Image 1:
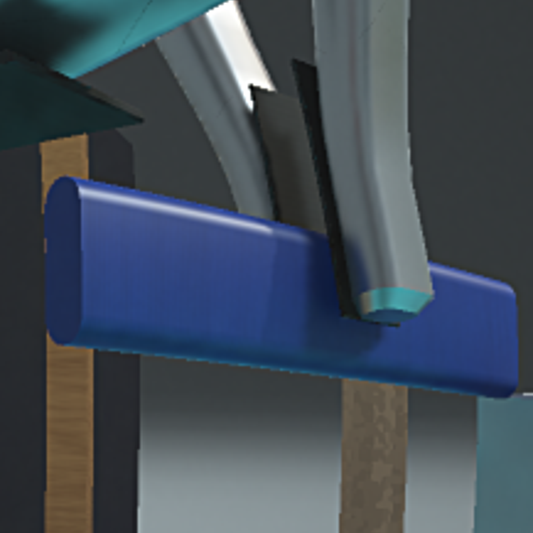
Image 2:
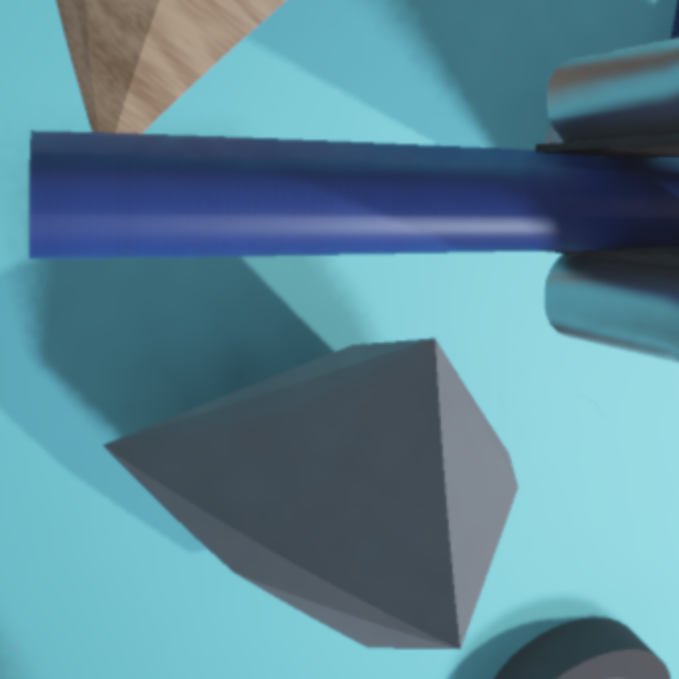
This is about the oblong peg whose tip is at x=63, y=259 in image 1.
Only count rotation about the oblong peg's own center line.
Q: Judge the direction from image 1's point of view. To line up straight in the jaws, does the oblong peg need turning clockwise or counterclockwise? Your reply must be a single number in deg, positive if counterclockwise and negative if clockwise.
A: +9.3

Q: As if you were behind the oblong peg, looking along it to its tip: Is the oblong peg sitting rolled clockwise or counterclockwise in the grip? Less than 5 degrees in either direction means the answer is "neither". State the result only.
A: Counterclockwise
